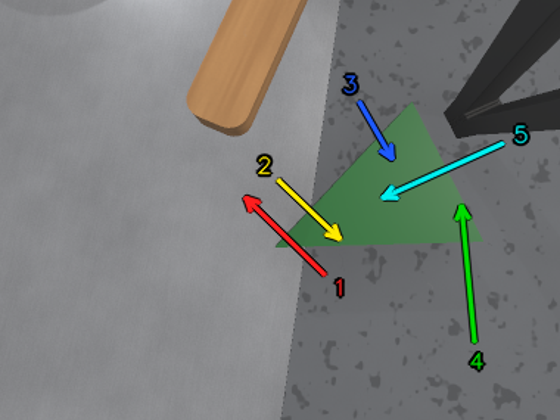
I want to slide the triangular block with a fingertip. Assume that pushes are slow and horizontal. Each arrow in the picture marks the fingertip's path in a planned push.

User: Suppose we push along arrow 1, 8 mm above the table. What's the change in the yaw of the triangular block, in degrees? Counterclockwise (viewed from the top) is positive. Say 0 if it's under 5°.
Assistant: -26
